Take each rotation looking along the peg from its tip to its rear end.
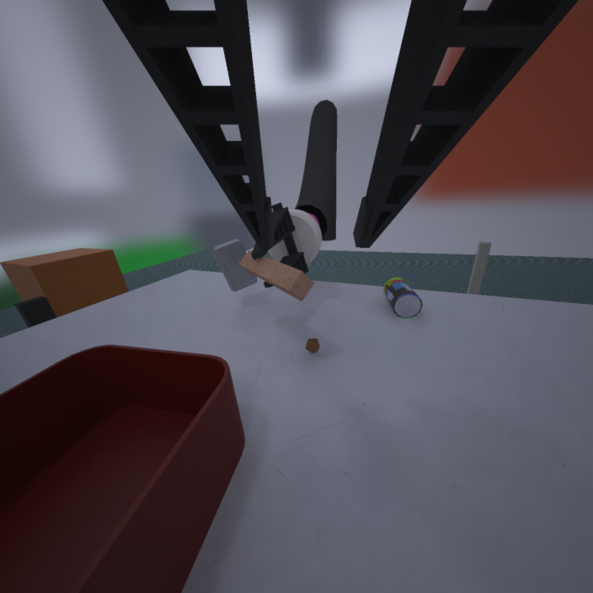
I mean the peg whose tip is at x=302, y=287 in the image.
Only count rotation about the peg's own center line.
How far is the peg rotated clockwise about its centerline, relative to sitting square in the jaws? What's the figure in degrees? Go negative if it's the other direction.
-30
